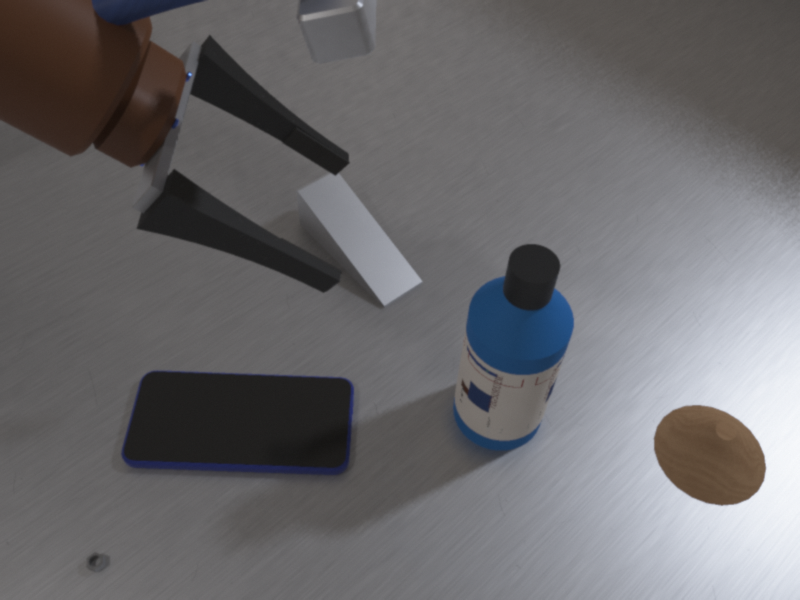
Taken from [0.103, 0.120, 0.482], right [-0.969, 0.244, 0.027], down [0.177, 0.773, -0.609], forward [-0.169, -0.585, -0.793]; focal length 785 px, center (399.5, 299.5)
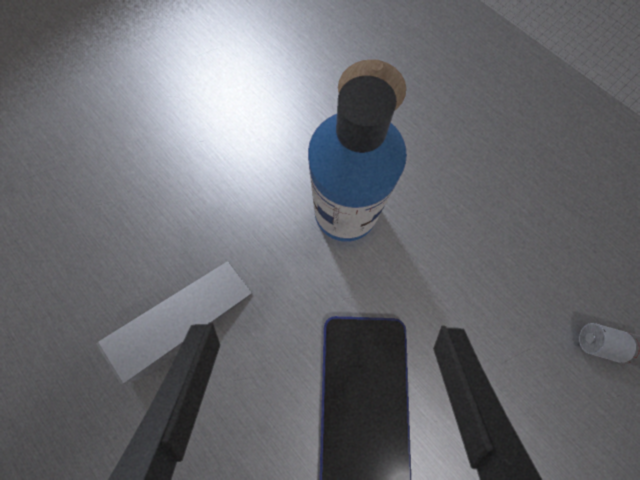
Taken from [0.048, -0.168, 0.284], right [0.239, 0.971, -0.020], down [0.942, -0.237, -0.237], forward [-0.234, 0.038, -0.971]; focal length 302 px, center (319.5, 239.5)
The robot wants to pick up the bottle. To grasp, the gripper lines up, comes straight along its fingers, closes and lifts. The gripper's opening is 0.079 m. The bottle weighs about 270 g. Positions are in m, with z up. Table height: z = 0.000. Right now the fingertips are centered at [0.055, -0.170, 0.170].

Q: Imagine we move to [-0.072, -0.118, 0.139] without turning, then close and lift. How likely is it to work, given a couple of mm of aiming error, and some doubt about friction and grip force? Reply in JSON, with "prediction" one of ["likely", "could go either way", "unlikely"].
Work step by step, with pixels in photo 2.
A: Open fingertips: [291, 80] and [431, 79]
Their height above the table: 0.139 m
Way in: clear.
The fingers overlap it by 0.041 m from their tips.
Width at the pads: 0.027 m
Once gripped, the pads press on it head-on.
Weight: about 270 g
Center of mass: [351, 183]
The pads can hold that.
Answer: {"prediction": "likely"}

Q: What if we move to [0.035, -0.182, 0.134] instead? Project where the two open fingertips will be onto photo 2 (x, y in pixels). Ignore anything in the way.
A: [213, 292] and [373, 294]

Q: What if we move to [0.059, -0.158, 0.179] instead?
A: [245, 336] and [485, 340]
